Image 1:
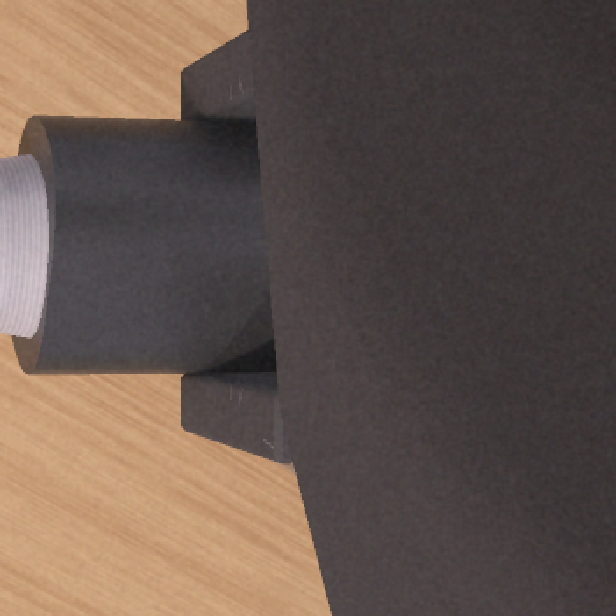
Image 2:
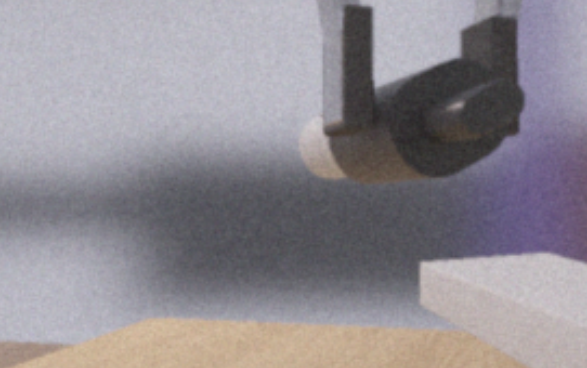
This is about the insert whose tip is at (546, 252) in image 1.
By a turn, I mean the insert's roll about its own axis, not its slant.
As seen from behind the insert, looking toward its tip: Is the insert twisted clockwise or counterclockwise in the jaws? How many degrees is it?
clockwise, 28 deg
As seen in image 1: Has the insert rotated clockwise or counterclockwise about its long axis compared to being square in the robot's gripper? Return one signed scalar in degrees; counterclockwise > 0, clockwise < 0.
-28
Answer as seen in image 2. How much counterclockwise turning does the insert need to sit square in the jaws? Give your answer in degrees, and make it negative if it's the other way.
-28
